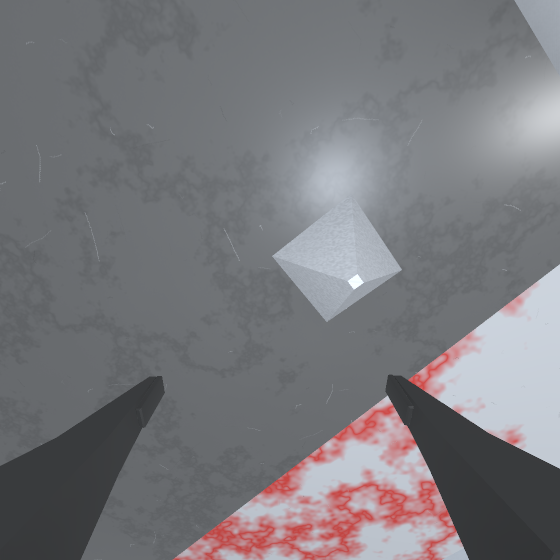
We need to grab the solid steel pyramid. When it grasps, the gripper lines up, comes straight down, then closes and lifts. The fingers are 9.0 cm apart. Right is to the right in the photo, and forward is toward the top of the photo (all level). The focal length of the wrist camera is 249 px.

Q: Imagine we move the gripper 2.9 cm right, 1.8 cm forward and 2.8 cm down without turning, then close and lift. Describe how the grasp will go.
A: It slips out of the fingers as they lift.

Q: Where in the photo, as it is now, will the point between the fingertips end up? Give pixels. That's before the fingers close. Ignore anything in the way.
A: (334, 312)

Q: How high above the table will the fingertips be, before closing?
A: 1.2 cm
